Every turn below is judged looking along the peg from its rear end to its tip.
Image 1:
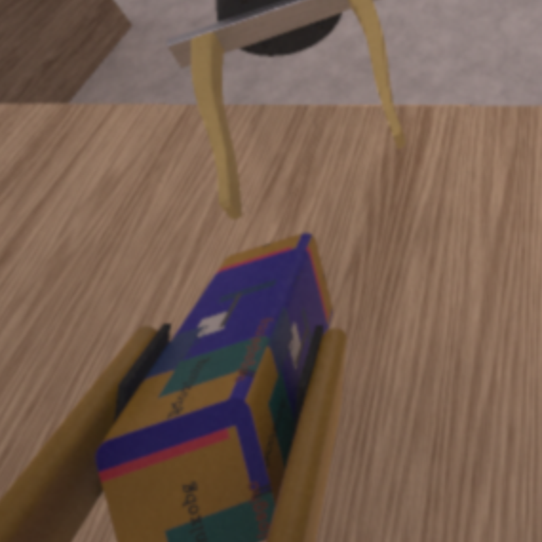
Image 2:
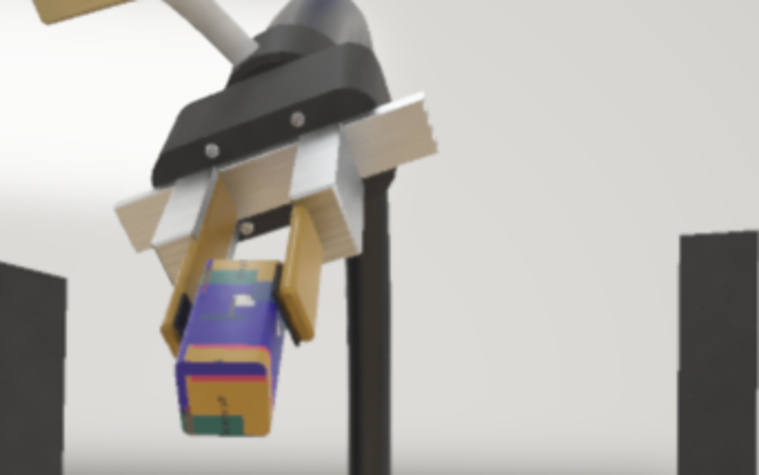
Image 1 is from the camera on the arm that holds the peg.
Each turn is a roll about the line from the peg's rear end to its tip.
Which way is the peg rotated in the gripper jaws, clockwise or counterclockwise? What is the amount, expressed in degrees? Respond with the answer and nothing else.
counterclockwise, 19.1 degrees
